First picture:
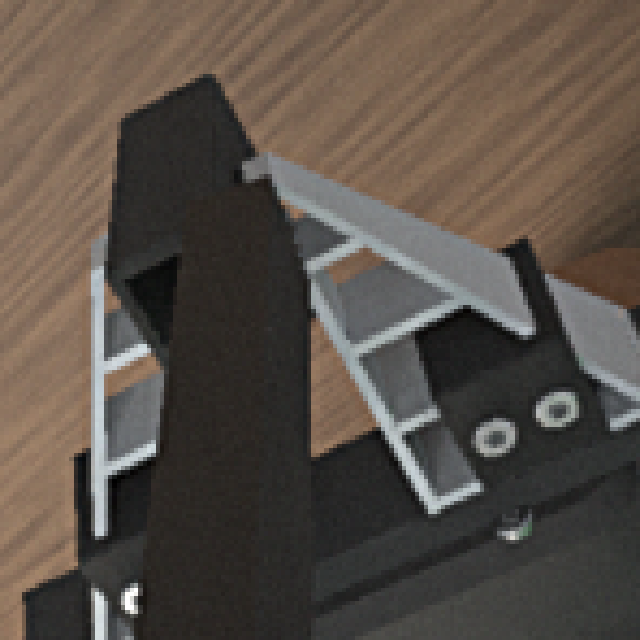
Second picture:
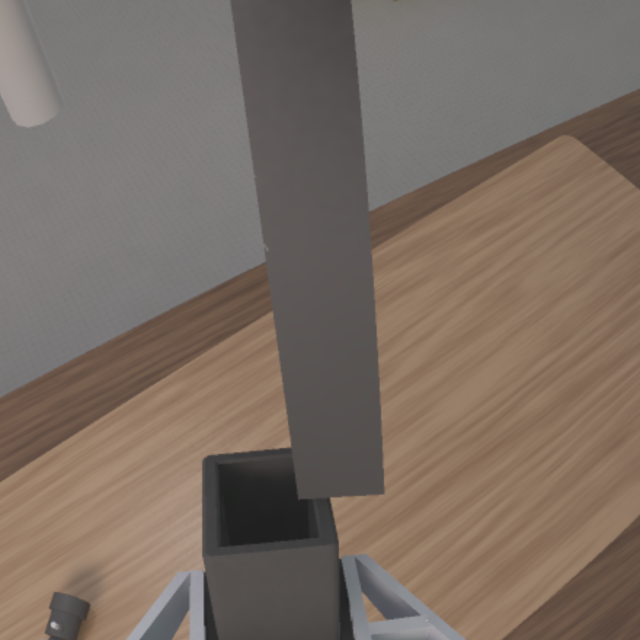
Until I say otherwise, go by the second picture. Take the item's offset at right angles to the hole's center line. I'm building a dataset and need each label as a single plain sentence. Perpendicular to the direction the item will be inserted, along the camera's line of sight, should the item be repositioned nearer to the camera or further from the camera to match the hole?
It should be repositioned nearer to the camera.

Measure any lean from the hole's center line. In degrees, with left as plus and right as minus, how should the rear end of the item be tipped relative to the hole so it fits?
-3°

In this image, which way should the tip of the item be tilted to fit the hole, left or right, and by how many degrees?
Left, 3 degrees

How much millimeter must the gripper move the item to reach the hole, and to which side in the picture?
8.3 mm to the left

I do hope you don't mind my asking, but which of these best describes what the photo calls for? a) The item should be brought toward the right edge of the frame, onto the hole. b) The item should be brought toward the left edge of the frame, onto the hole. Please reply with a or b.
b

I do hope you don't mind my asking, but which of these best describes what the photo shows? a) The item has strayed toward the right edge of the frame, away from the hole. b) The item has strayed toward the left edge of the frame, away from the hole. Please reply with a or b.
a

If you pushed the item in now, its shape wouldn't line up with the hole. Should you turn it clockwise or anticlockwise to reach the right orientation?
Turn it anticlockwise.

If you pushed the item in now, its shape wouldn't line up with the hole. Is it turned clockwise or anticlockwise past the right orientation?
It's turned clockwise past it.

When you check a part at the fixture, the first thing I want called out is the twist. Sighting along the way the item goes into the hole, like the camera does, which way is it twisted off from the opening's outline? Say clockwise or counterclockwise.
clockwise
